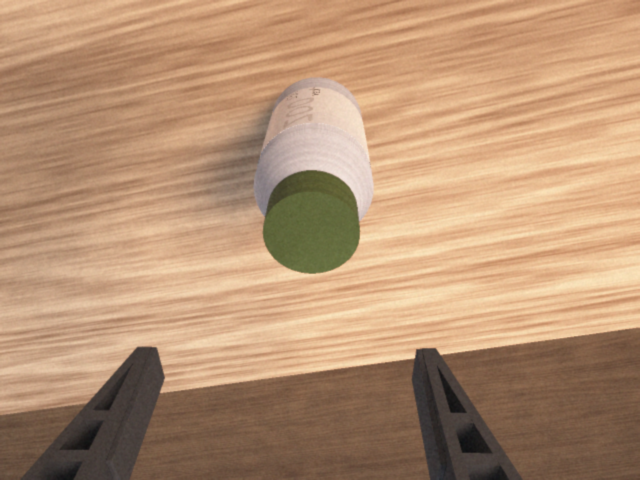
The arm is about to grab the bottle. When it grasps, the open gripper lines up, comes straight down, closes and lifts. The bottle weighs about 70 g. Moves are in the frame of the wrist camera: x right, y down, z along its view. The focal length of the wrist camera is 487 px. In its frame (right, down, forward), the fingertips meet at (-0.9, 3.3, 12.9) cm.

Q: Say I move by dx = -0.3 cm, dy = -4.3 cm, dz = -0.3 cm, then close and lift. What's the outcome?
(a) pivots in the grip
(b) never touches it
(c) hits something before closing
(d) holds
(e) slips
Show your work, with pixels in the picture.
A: Open fingertips: (146, 200) and (404, 201)
Their height above the table: 9.8 cm
Way in: clear.
Between the pads: nothing. They close 0.6 cm short of it.
Answer: b

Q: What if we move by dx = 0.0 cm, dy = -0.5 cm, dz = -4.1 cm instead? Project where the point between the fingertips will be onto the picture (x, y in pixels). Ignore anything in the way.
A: (272, 392)

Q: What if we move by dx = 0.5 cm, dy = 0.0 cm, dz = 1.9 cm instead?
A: (308, 347)
